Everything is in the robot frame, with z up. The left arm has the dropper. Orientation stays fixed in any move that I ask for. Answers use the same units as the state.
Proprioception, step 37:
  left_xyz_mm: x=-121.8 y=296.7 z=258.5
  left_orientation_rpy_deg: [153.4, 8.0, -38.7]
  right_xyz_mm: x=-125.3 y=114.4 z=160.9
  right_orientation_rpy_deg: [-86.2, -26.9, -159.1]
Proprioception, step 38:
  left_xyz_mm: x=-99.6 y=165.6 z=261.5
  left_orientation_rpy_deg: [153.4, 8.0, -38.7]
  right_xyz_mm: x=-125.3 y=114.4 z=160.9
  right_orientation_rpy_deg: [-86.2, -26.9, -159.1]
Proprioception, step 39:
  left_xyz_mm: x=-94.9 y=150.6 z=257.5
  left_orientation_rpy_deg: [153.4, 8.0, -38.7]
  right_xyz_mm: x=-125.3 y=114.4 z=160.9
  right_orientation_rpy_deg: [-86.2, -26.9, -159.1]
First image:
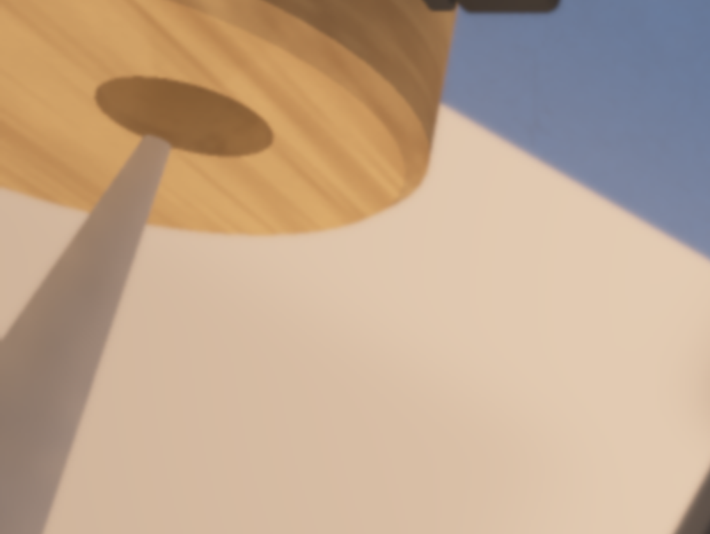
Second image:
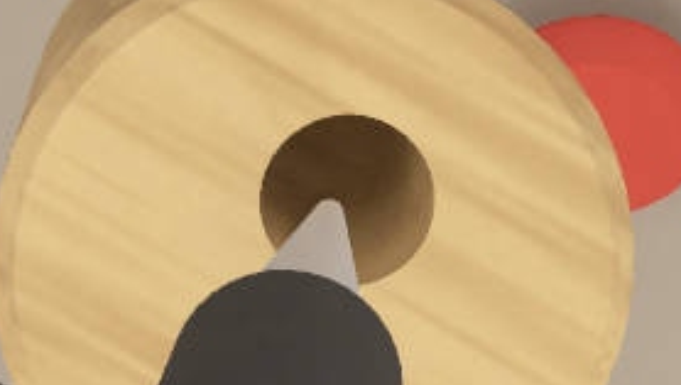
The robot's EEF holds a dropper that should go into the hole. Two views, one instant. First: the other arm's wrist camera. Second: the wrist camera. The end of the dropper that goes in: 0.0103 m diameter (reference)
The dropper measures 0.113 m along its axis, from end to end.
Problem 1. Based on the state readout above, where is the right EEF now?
x=-125.3 y=114.4 z=160.9
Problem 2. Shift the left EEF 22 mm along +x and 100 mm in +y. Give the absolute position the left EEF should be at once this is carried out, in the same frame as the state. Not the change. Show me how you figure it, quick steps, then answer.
Now at x=-94.9 y=150.6 z=257.5
Move by x=22.0 y=100.0 z=0.0
x: -94.9 + 22.0 = -72.9
y: 150.6 + 100.0 = 250.6
z: 257.5 + 0.0 = 257.5
Final answer: x=-72.9 y=250.6 z=257.5
